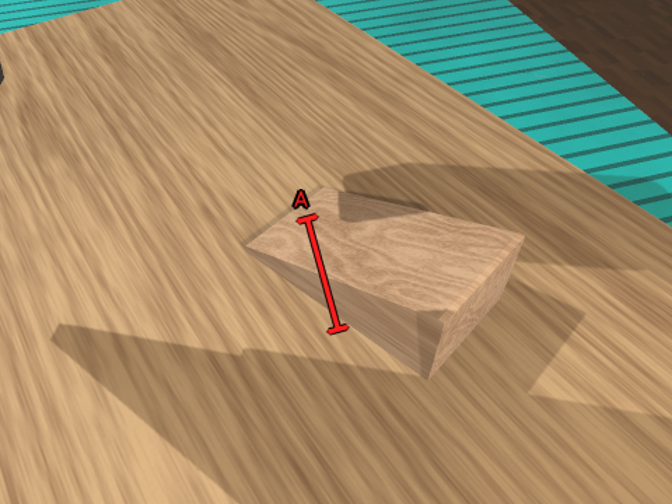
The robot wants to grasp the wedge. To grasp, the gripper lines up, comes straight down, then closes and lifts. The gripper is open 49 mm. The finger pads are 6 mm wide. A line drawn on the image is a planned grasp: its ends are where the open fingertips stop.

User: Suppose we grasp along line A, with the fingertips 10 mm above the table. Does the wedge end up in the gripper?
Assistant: No
